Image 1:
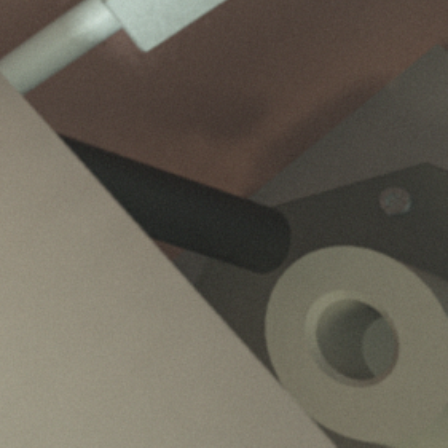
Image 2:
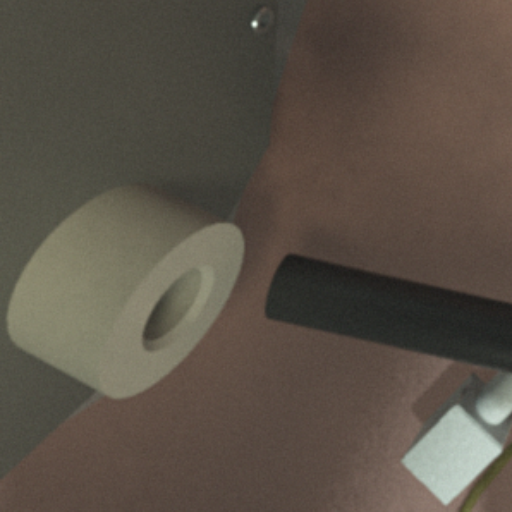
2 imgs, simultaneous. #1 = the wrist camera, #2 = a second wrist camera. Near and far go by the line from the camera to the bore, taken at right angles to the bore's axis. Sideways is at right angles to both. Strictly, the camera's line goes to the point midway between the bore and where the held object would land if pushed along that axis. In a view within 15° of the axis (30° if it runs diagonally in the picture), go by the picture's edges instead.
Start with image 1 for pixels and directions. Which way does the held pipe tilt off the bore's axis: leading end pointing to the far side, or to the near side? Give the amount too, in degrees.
13° to the near side
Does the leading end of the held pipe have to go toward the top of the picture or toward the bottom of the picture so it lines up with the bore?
Down
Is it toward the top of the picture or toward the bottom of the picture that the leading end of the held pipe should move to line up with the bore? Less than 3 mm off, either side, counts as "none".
Down
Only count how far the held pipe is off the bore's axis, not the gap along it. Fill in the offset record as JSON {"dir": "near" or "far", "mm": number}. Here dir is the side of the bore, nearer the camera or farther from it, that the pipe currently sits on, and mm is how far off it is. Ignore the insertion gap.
{"dir": "far", "mm": 12.5}
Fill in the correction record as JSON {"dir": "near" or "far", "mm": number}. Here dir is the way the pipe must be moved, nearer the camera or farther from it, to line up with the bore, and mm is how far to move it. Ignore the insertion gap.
{"dir": "near", "mm": 12.5}
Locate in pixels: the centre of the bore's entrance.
[348, 337]
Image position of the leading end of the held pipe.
[264, 240]
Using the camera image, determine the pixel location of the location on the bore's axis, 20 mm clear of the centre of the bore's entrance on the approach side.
[265, 311]
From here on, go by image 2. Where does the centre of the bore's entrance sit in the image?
[179, 307]
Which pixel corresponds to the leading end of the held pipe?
[280, 285]
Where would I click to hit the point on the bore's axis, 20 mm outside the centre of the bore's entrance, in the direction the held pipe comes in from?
[291, 365]
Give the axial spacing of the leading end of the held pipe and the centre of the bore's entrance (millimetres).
7.0
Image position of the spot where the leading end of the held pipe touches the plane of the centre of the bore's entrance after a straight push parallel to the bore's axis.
[246, 268]
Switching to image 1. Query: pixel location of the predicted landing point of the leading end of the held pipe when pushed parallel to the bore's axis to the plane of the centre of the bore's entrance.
[290, 249]
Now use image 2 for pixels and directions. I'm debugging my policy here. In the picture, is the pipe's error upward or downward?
Upward
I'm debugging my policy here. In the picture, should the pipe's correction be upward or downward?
Downward
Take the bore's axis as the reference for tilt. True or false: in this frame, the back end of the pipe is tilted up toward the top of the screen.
True
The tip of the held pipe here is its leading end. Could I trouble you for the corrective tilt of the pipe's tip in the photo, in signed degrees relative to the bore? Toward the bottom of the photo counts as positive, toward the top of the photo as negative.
-13°
